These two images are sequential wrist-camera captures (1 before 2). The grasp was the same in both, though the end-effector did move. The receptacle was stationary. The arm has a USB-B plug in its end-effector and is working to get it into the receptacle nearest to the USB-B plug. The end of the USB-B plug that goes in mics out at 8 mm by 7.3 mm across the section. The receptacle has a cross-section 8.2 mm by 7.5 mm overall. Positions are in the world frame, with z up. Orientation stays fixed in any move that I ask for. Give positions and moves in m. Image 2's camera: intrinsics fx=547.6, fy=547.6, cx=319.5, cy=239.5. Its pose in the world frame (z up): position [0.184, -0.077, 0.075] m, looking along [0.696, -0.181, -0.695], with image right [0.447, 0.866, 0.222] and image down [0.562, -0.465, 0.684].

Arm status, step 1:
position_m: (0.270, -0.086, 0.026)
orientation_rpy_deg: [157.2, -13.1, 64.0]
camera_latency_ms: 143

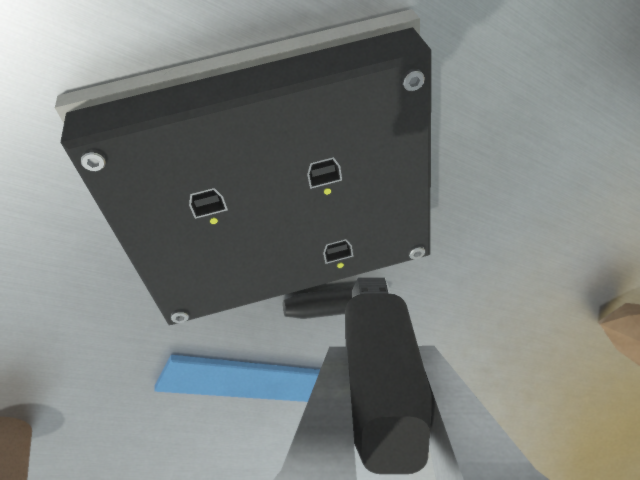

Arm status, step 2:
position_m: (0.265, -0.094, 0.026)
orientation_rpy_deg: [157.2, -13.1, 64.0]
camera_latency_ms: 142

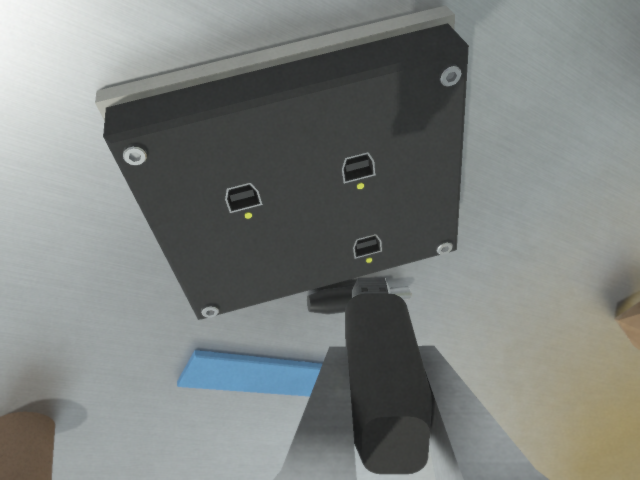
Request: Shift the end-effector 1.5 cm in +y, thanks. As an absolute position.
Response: (0.265, -0.079, 0.026)
